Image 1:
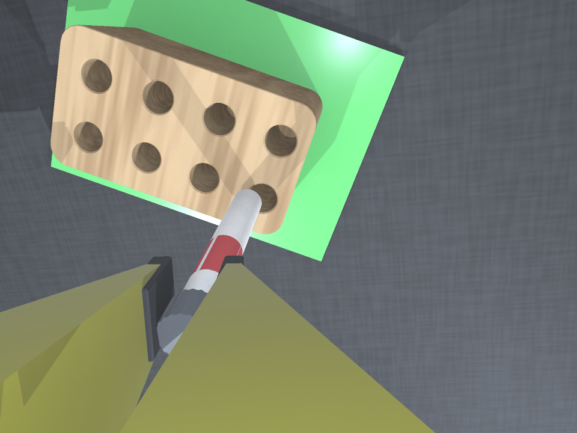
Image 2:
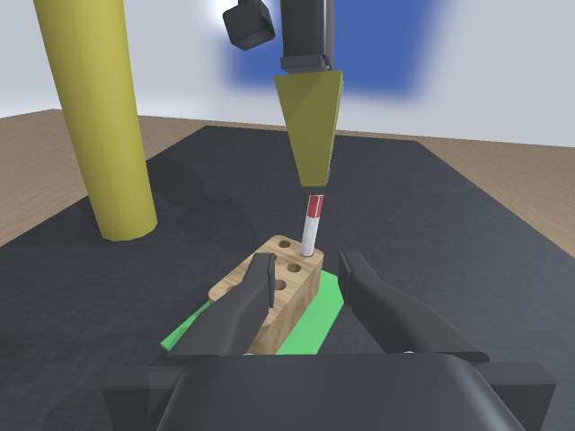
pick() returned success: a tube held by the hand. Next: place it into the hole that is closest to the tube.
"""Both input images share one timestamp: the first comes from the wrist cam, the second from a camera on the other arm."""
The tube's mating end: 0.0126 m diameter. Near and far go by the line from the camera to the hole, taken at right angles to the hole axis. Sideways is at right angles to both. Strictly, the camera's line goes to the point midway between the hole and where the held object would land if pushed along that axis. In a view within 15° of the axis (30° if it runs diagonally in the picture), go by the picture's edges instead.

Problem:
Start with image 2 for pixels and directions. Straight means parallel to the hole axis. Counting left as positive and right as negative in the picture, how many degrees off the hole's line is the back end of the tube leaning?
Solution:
-3°
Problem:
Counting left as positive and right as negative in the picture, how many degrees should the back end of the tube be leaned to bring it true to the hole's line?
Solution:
3°
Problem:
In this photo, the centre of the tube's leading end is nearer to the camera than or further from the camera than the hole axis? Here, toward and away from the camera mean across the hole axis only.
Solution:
Nearer
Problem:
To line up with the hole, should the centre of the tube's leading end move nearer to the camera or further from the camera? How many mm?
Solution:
Further, 5.6 mm
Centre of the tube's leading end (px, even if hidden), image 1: (248, 201)
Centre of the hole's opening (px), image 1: (261, 198)
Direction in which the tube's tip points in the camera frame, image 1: [0.10, -0.42, 0.90]
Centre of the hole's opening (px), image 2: (306, 252)
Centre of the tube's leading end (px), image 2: (306, 253)
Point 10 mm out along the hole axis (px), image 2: (307, 245)
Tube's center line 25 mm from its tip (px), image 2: (309, 232)
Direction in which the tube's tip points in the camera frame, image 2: [-0.11, 0.87, 0.48]
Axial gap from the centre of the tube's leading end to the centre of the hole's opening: 3.8 mm
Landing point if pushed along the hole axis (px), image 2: (306, 256)
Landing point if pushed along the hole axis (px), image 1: (249, 198)
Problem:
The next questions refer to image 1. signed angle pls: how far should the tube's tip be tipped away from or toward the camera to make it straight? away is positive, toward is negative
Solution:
+2°
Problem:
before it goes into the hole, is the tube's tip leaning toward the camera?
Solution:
yes
